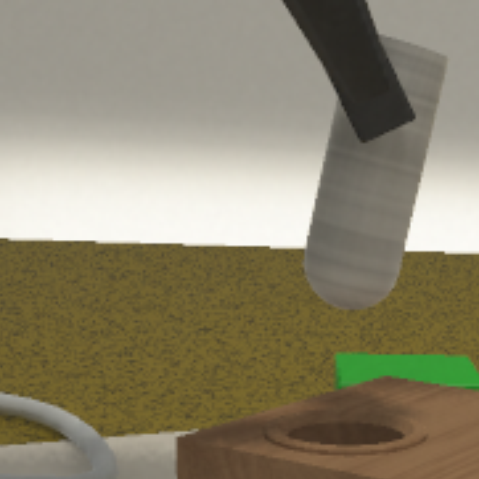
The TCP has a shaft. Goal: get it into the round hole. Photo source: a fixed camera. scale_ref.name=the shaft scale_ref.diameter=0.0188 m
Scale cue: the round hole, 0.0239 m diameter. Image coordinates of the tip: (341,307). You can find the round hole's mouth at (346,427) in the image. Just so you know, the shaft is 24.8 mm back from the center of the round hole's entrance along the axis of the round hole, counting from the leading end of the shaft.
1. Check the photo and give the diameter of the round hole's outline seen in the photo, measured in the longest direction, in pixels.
118 px
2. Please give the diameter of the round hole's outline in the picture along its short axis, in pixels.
29 px
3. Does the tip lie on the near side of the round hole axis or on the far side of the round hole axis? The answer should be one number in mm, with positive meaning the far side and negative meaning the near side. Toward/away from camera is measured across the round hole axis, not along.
0.0
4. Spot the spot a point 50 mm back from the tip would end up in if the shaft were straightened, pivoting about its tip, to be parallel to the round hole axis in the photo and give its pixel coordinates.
(343,43)
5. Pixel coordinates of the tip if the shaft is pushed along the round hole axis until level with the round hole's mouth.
(341,427)
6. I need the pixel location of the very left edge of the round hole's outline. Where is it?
(286,426)
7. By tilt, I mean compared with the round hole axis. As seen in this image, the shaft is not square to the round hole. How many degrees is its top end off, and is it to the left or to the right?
12.0 degrees, to the right
